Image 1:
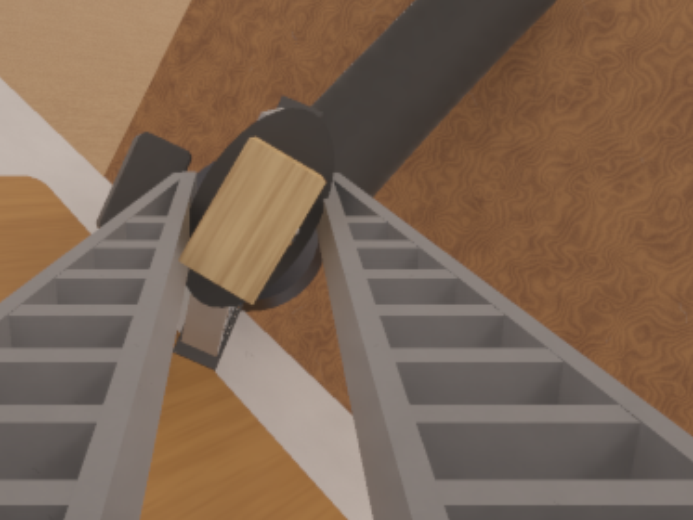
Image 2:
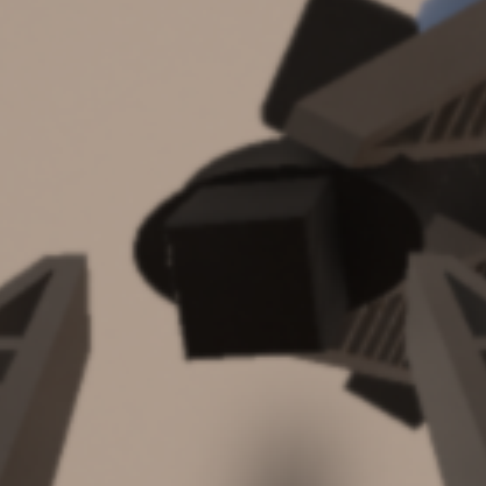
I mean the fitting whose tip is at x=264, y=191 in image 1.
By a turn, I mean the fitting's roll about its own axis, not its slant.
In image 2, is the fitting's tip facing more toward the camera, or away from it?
Toward
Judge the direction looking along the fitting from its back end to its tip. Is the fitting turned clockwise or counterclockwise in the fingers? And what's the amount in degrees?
Clockwise, 30.5°
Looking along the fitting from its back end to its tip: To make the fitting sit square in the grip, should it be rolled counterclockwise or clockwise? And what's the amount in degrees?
Counterclockwise, 30.5°
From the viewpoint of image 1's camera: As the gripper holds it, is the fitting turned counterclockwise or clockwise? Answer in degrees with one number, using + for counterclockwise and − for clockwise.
-30.5
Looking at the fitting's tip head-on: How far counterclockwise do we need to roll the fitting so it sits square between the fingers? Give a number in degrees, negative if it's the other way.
-30.5
